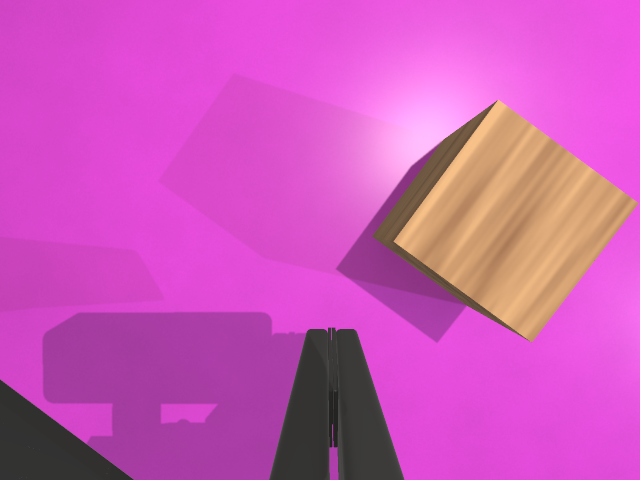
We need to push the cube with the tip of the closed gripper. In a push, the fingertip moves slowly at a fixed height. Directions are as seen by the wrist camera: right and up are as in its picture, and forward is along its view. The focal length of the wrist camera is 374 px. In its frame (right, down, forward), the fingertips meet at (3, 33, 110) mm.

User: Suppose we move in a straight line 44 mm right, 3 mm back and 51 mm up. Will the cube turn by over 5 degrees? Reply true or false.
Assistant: true

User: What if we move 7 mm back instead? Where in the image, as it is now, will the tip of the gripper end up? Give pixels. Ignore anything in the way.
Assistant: (332, 360)
